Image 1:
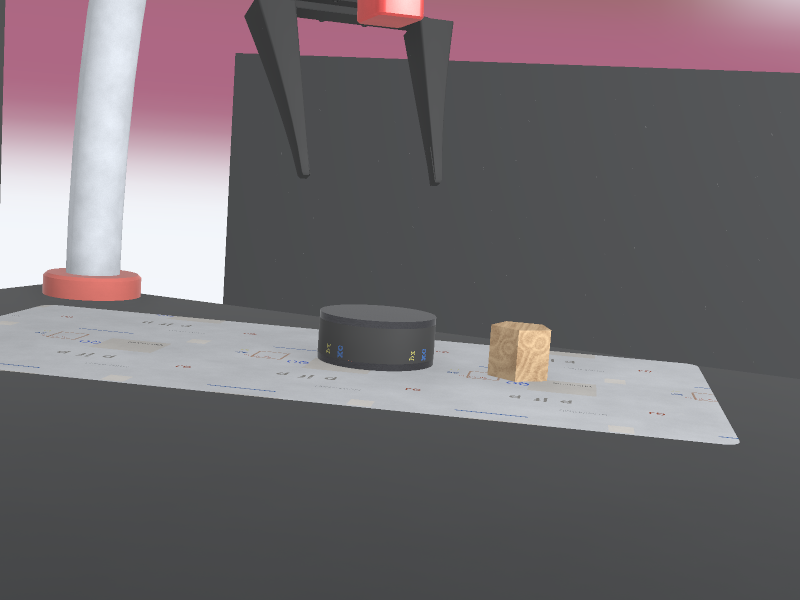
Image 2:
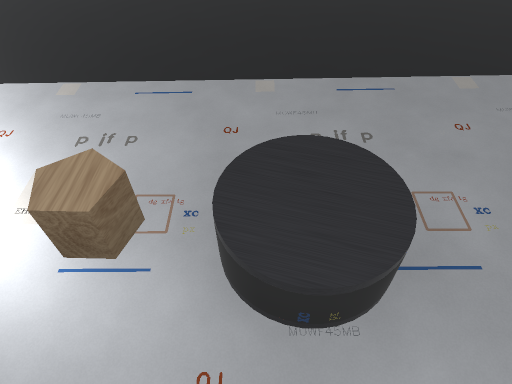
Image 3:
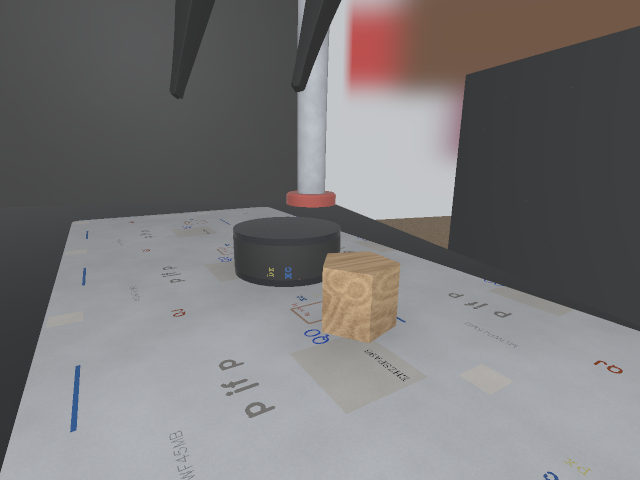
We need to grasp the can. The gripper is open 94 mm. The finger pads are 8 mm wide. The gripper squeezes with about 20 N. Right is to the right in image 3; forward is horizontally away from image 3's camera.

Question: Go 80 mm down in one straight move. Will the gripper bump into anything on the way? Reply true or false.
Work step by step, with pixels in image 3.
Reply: Path of the gripper's tip: [231, 92] to [237, 208]
Height above the table: 132 mm to 52 mm
Nothing is in the way.
Answer: false
